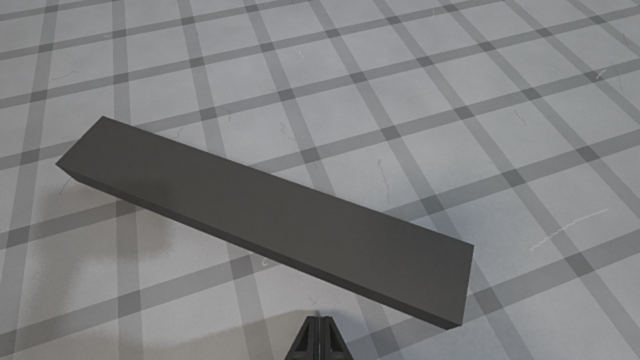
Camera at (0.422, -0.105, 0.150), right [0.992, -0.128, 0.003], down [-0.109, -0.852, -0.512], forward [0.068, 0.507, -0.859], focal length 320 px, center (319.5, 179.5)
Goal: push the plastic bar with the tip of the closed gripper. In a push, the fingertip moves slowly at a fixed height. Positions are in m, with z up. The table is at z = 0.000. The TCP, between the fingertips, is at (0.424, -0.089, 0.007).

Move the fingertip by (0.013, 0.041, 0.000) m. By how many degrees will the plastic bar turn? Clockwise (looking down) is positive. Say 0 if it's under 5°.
-14
